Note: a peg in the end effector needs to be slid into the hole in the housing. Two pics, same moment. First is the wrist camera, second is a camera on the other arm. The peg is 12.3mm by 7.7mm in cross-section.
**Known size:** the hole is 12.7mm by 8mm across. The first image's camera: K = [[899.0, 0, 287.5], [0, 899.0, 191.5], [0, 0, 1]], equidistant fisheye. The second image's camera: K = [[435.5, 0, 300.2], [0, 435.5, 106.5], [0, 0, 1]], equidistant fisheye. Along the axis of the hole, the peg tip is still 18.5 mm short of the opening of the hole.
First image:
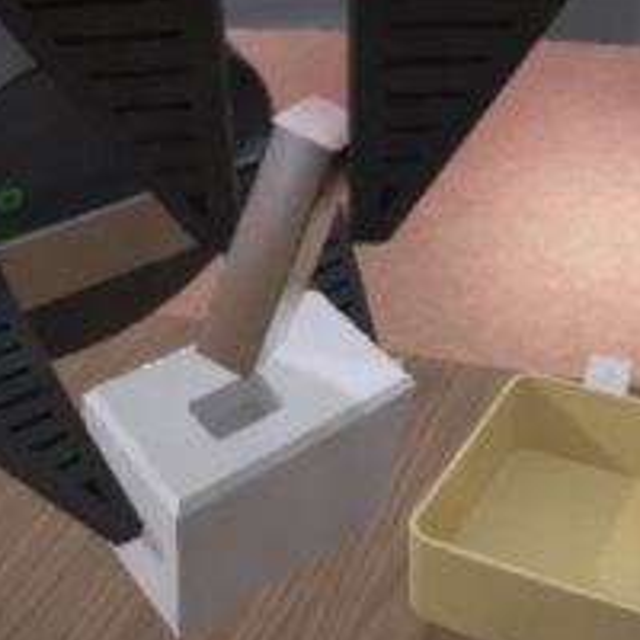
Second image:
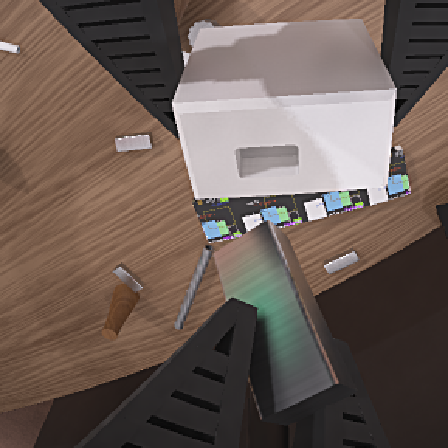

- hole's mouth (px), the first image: (237, 404)
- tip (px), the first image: (242, 343)
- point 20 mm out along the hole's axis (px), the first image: (245, 305)
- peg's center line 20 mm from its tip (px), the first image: (292, 207)
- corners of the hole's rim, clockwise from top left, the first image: (184, 404), (256, 369), (289, 404), (216, 442)
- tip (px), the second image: (251, 246)
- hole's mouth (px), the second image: (267, 162)
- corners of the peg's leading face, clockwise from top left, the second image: (211, 254), (268, 218), (290, 238), (235, 272)
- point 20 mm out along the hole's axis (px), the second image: (267, 237)
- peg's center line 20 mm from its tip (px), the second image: (285, 342)
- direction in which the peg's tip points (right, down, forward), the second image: [-0.32, -0.50, 0.80]
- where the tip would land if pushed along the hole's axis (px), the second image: (253, 178)
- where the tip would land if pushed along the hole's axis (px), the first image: (235, 433)

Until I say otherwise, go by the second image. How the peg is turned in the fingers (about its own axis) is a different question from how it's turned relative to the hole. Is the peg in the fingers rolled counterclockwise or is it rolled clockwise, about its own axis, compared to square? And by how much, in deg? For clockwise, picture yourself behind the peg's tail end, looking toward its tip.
clockwise, 25°

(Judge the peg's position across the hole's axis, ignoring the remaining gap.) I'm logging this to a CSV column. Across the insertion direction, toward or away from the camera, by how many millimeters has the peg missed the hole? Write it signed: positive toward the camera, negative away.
-4.5

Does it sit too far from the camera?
Yes.

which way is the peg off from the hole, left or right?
left

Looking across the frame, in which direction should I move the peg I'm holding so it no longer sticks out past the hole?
To the right.

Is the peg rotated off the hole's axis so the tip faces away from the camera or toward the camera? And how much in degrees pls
away, 1°

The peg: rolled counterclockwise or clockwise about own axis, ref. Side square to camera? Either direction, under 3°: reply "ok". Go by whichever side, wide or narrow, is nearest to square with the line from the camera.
counterclockwise

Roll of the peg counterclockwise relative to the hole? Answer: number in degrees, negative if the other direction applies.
27

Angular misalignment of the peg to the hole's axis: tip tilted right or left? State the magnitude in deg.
left, 16°

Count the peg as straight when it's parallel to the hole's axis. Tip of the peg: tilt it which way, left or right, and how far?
16° to the right

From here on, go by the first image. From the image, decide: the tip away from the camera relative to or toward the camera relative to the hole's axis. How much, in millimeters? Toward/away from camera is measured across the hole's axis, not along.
toward, 5.3 mm
